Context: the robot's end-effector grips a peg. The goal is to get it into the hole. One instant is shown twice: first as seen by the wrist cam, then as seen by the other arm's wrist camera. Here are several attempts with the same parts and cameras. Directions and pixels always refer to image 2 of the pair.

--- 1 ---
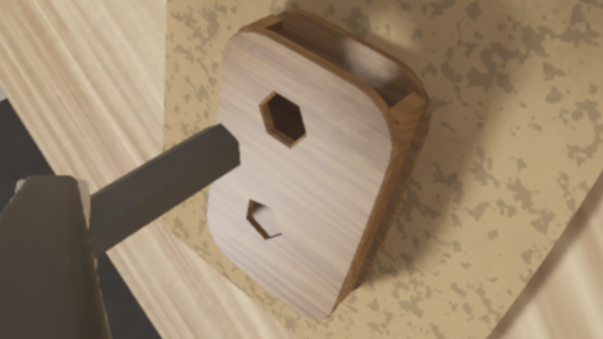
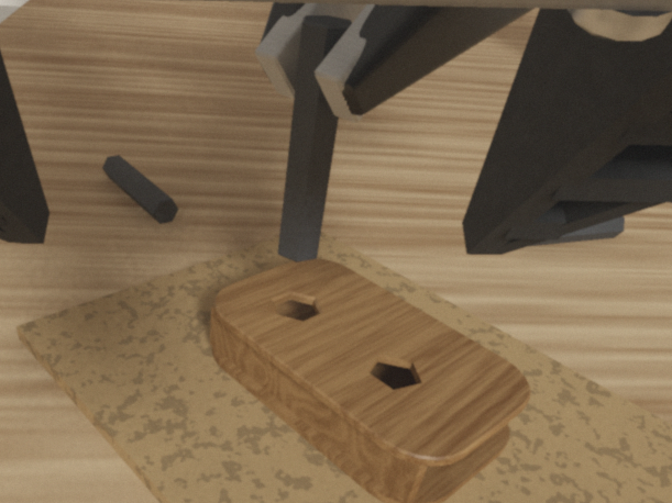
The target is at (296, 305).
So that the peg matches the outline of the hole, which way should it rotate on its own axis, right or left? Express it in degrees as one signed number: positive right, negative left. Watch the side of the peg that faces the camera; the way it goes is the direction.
17

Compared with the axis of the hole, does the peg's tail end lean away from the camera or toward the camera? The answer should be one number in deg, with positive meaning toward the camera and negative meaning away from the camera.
1

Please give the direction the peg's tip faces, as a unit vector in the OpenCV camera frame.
[-0.06, 0.77, 0.63]

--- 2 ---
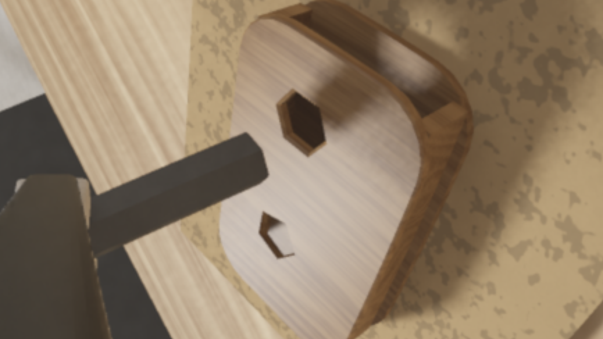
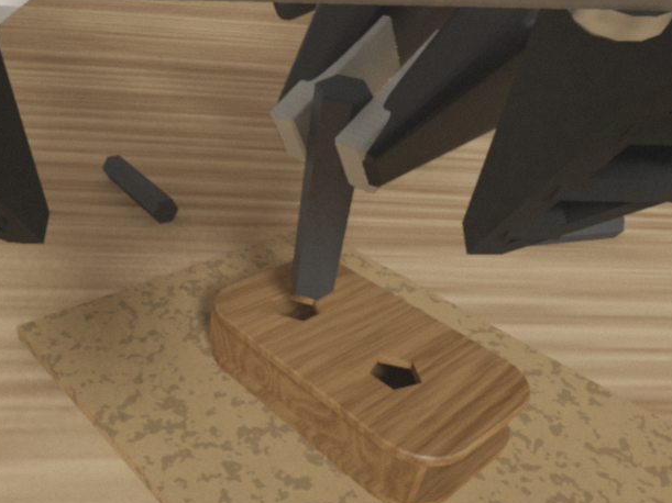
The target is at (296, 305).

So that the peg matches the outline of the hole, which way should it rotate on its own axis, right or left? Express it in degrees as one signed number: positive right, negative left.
0

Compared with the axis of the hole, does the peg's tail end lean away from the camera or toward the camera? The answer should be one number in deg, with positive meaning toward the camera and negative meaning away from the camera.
13

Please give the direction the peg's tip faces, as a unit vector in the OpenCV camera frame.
[-0.03, 0.62, 0.78]

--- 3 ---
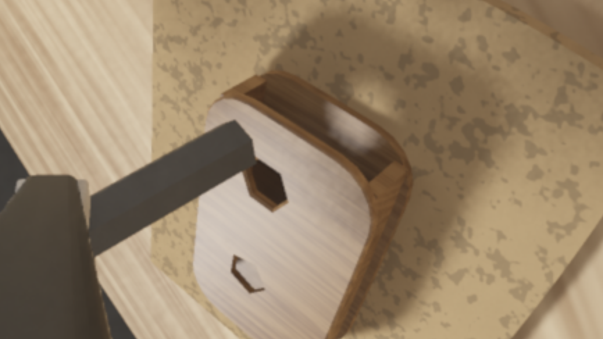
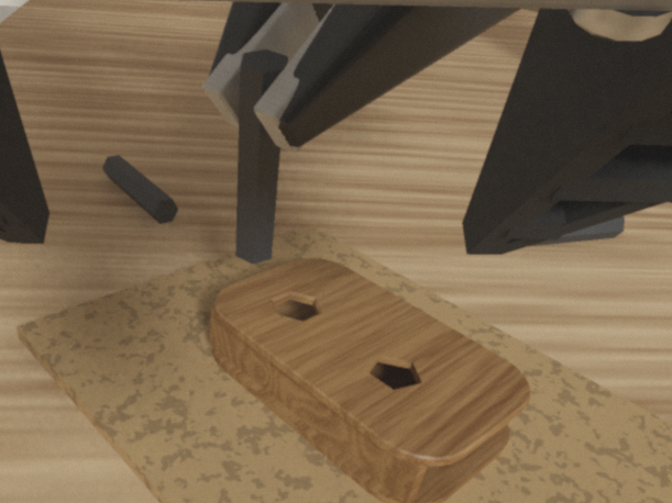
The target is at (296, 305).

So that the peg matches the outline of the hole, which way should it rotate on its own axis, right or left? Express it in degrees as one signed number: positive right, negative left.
14

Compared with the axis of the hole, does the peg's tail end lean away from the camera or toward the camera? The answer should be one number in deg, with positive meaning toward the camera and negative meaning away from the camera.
11

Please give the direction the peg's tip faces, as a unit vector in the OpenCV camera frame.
[-0.04, 0.65, 0.76]

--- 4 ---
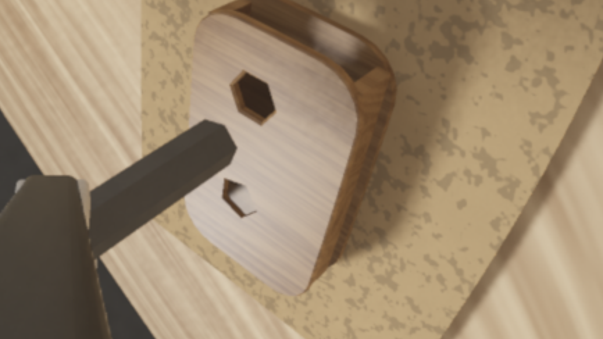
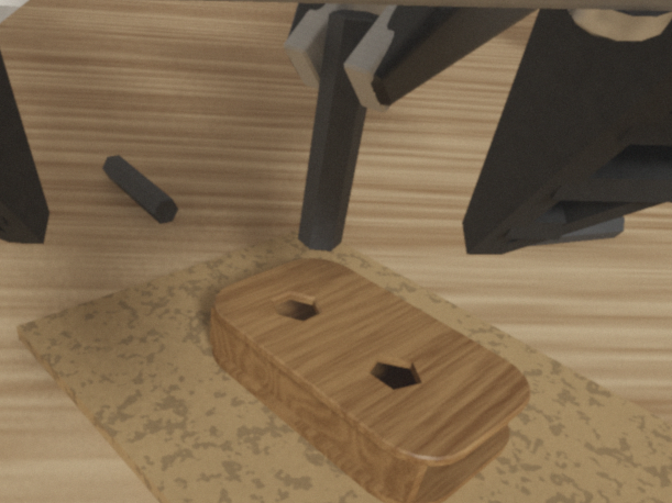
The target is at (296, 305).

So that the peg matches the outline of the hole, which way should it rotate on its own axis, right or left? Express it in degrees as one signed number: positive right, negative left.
-17

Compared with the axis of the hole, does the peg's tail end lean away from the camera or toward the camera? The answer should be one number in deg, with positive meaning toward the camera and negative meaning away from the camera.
0

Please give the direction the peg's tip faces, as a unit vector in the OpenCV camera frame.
[-0.07, 0.78, 0.62]

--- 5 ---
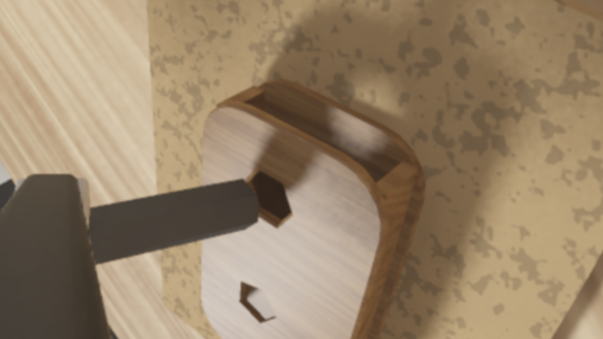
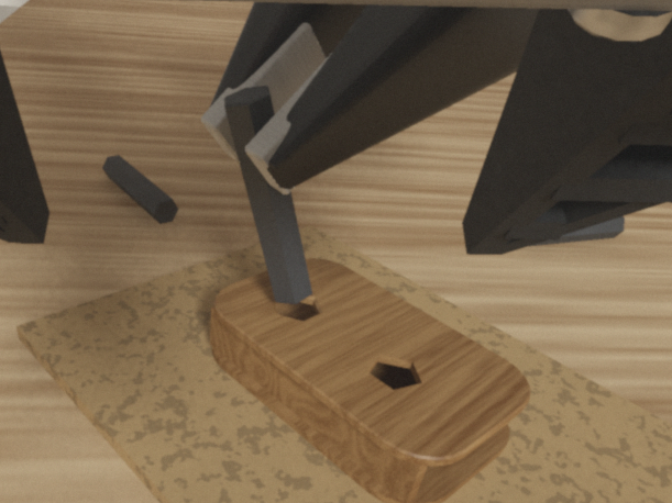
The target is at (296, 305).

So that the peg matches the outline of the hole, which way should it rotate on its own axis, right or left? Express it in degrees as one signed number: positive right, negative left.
7

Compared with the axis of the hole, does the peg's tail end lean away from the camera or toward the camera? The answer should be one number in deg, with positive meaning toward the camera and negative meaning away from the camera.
4

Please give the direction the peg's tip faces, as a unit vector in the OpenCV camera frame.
[0.24, 0.74, 0.63]
